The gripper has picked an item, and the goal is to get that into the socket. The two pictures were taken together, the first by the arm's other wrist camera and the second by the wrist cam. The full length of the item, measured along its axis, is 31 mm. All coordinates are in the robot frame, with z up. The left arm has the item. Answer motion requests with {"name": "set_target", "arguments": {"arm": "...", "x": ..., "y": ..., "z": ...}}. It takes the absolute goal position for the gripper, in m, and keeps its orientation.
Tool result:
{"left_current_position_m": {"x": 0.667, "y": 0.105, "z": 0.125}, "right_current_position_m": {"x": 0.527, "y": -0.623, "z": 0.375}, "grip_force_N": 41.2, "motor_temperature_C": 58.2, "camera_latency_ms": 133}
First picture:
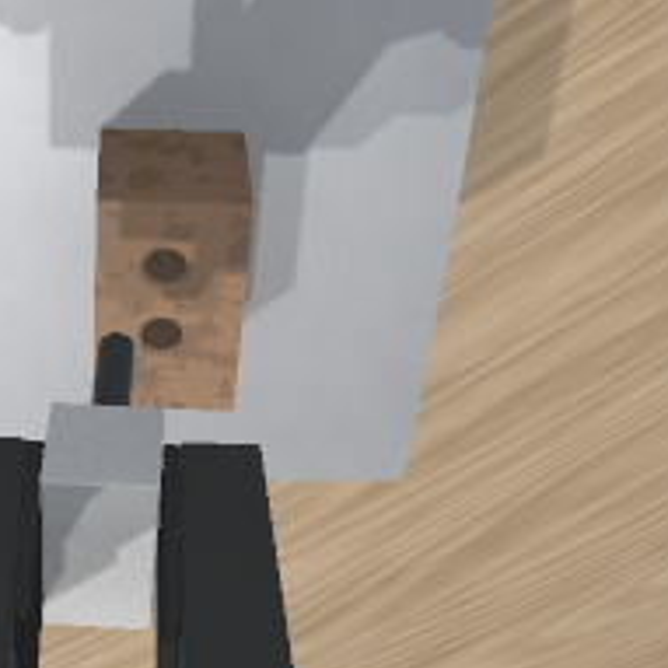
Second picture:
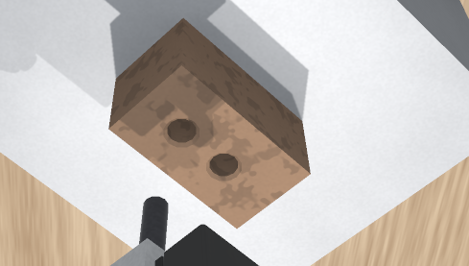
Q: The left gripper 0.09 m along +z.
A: {"name": "set_target", "arguments": {"arm": "left", "x": 0.667, "y": 0.105, "z": 0.215}}

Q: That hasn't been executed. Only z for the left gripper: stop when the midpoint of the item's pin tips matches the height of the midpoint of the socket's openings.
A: {"name": "set_target", "arguments": {"arm": "left", "x": 0.667, "y": 0.105, "z": 0.108}}
